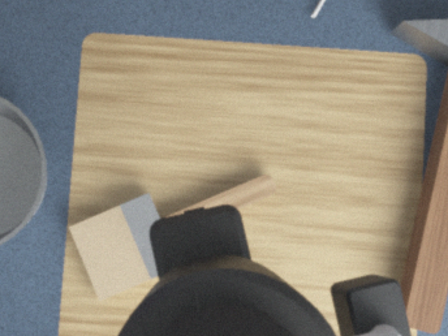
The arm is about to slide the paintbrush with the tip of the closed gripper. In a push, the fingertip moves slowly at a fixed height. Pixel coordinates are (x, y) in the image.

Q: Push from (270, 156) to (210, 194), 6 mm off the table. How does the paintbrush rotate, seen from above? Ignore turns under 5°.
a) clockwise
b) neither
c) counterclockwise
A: b

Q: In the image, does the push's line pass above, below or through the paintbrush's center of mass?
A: Through it

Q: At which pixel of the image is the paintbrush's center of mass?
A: (156, 233)

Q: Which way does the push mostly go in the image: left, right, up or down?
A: left
